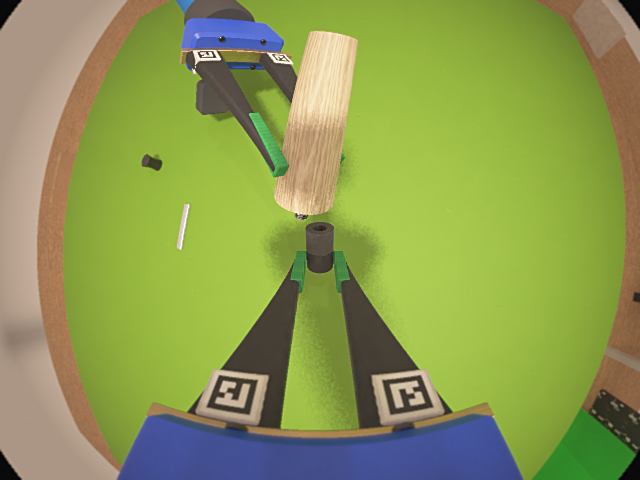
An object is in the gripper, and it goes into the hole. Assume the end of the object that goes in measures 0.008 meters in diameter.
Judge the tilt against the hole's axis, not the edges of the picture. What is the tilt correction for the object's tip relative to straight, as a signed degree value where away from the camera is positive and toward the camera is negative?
-14°
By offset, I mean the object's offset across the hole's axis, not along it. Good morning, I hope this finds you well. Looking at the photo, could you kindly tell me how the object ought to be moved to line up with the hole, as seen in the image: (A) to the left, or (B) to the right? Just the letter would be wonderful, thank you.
B
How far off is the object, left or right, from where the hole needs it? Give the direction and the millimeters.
11 mm left
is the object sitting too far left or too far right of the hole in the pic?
too far left
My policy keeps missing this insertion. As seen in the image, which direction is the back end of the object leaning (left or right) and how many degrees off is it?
Right, 10 degrees
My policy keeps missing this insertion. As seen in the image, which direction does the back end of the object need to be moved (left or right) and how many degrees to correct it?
Left, 10 degrees
